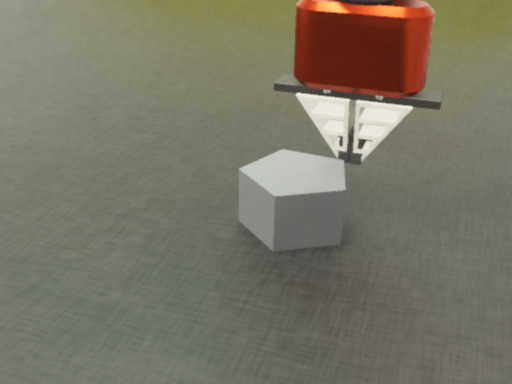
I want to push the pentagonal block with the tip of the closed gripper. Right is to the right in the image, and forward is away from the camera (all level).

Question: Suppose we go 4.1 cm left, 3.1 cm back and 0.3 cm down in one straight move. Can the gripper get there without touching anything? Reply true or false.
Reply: false
